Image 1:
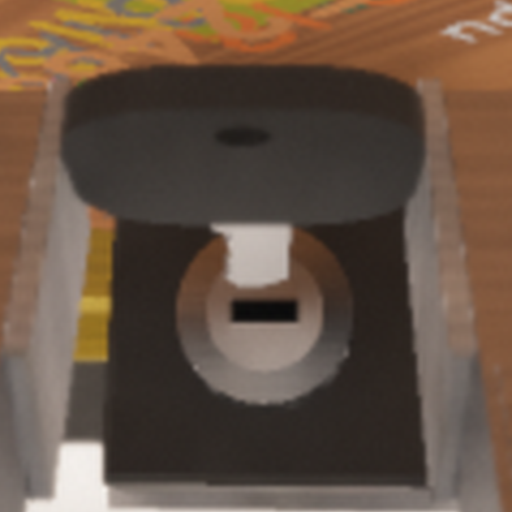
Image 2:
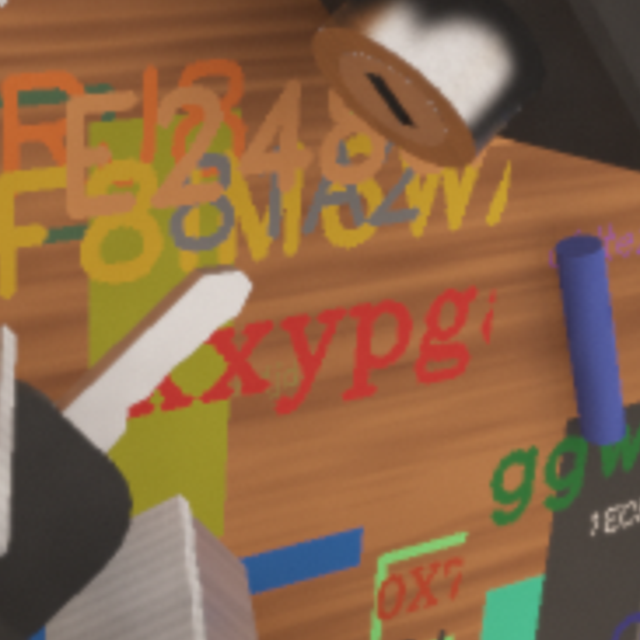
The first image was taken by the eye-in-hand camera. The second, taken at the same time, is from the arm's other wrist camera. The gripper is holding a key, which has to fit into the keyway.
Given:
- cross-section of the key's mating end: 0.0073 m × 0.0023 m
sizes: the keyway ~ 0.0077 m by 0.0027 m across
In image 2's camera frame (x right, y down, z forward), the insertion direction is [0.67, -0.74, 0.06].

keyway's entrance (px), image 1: (264, 310)
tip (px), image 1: (250, 274)
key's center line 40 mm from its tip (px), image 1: (243, 134)
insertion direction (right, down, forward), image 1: [0.02, 0.39, 0.92]
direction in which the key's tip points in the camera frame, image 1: [0.00, 0.46, 0.89]
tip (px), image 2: (241, 274)
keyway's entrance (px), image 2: (391, 99)
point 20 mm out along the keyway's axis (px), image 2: (259, 245)
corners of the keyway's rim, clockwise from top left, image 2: (363, 71), (381, 75), (418, 128), (400, 123)
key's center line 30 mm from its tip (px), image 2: (25, 482)
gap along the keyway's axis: 23.3 mm
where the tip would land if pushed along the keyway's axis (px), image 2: (394, 105)
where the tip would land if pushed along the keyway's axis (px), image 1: (257, 310)
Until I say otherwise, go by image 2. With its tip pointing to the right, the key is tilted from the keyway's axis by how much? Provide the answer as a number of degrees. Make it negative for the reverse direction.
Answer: 4
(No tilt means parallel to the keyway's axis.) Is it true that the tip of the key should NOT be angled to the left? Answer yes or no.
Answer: no
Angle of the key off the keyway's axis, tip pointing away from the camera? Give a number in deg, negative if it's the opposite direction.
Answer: -3
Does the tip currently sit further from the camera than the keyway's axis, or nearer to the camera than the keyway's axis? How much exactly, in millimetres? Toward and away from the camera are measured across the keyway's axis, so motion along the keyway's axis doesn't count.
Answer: further, 0.5 mm
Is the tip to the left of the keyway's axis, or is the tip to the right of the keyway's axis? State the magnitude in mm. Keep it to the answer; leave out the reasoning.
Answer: right, 0.6 mm
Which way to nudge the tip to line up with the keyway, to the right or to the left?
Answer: left
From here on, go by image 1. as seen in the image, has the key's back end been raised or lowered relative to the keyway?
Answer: it's been raised.
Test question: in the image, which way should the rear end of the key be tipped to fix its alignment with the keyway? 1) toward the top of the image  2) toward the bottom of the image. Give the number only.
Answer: 2
